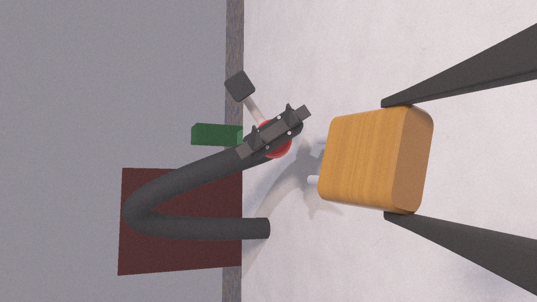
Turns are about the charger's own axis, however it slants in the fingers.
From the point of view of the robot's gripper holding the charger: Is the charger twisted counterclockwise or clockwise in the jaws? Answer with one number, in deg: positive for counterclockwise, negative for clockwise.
-16
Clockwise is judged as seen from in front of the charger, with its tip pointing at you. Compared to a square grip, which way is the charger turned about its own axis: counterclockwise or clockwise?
Counterclockwise
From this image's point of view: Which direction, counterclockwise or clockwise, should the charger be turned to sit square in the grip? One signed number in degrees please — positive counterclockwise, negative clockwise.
16
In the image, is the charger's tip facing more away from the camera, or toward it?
Away
